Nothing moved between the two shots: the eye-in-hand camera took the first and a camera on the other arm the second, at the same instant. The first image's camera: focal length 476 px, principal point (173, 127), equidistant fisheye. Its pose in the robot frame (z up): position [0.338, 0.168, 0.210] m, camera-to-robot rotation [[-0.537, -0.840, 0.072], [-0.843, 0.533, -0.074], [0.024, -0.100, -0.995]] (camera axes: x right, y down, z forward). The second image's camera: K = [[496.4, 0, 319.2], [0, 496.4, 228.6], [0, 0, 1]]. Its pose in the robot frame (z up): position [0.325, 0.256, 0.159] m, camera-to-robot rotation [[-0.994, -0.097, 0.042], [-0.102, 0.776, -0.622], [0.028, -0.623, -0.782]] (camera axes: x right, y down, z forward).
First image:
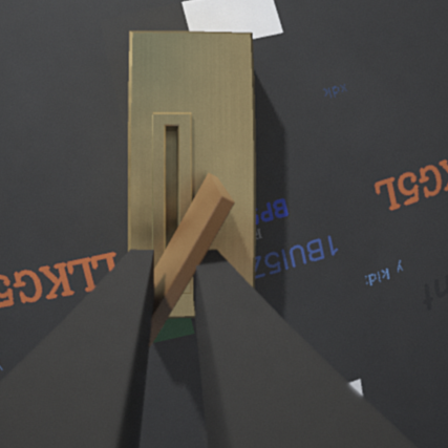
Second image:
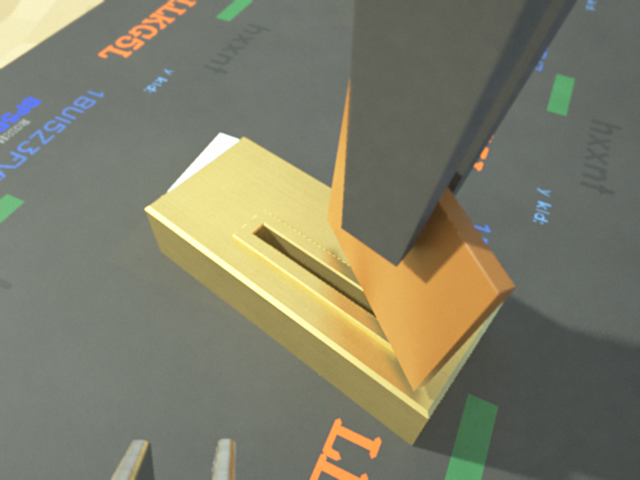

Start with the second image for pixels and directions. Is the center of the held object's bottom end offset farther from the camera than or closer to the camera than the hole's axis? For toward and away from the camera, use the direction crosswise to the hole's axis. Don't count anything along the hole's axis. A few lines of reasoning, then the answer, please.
Leading end at (371, 294), hole at (330, 276)
Gap along the axis ≈ 3.3 mm
Pushed straight in, it lands at (370, 300)
Its miss has a component of 17.3 px closer to the camera
Scale that way ≈ 2.79 px/mm
Offset = 17.3 / 2.79 = 6.2 mm
=> closer
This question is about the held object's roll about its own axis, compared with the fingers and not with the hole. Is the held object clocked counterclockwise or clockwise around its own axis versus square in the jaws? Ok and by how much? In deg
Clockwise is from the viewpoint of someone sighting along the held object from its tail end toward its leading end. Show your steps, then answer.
Across its leading end, its midline runs from (332, 217) to (419, 388)
Square in the fingers, that would run from (295, 238) to (456, 357)
So it's rolled about 29° clockwise
=> 29° clockwise
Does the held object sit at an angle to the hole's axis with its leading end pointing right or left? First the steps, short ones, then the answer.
Leading end at (371, 294)
10 mm back along its center line: (377, 279)
If it were straight, that would be at (375, 276)
The difference has a component of 2.4 px right
At about 3.61 px/mm, that's 2.4 / 3.61 = 0.7 mm
Its tail end leans asin(0.7 / 10) = 4° that way, so its leading end points left
=> left
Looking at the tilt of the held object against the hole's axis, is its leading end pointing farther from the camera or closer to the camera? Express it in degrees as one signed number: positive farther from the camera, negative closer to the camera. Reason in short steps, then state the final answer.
If it were straight, the held object would be seen about 32° from end-on
It's seen about 28° from end-on
Its tail end leans 32 - 28 = 4° closer to the camera, so its leading end points farther from the camera
=> 4
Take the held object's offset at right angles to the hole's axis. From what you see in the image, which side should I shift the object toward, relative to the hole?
The left
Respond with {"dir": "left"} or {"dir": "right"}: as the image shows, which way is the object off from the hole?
{"dir": "right"}
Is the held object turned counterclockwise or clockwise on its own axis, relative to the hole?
clockwise
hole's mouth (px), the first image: (171, 204)
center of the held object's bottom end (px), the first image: (174, 243)
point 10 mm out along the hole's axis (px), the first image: (172, 206)
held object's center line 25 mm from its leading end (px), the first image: (173, 261)
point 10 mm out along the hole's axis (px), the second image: (331, 258)
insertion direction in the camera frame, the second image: [-0.03, 0.62, 0.78]
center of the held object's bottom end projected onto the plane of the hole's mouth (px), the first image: (174, 242)
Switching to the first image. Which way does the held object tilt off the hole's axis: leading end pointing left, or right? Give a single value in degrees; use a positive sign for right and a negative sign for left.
2
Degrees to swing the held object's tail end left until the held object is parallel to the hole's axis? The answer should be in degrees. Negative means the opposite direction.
-2
